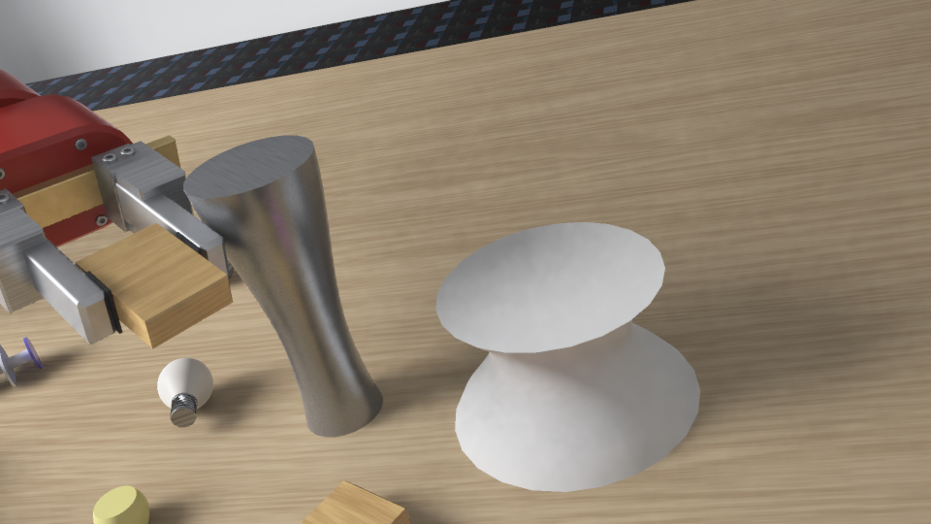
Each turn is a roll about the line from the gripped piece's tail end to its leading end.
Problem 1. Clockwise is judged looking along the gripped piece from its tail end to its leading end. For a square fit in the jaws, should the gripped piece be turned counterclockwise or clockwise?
counterclockwise
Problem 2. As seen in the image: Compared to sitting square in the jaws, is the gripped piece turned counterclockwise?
yes
